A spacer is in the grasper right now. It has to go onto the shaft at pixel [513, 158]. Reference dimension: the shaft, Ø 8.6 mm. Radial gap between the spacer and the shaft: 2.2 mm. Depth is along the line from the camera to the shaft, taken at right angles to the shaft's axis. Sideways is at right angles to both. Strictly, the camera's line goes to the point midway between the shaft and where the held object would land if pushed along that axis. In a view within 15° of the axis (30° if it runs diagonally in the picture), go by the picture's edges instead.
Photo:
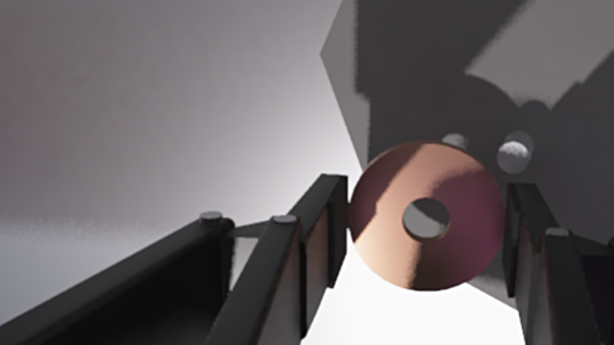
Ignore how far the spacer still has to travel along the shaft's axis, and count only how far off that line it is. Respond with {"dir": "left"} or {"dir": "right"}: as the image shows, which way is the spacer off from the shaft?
{"dir": "left"}
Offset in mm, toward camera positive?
-25 mm
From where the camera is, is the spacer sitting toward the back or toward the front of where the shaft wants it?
back
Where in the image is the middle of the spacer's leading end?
(426, 214)
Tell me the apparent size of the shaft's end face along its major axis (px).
32 px
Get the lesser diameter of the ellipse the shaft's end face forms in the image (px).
31 px
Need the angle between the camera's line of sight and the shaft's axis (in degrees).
14 deg
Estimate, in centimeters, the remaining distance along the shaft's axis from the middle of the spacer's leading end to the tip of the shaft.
Unclear when looking along the axis: about 0 to 1.8 cm. A look from the side would help.
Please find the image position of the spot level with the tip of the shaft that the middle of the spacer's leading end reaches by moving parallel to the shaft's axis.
(430, 209)
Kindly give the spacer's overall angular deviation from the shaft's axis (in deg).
10 deg
